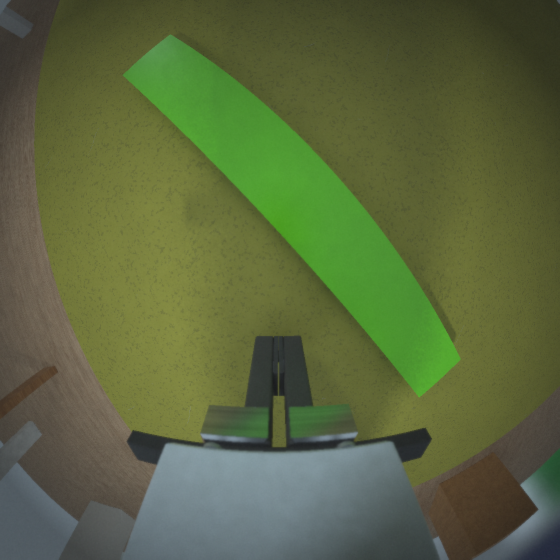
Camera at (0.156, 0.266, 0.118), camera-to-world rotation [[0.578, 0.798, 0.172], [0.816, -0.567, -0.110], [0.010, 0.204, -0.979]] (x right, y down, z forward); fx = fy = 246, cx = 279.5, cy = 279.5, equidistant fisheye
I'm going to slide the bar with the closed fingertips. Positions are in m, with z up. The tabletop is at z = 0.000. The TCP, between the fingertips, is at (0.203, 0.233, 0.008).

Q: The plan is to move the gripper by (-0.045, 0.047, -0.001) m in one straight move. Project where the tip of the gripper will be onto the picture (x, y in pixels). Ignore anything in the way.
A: (305, 212)

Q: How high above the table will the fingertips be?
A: 0.007 m

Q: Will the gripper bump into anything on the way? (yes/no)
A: yes

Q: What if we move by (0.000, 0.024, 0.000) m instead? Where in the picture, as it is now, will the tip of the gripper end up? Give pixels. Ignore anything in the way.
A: (318, 320)
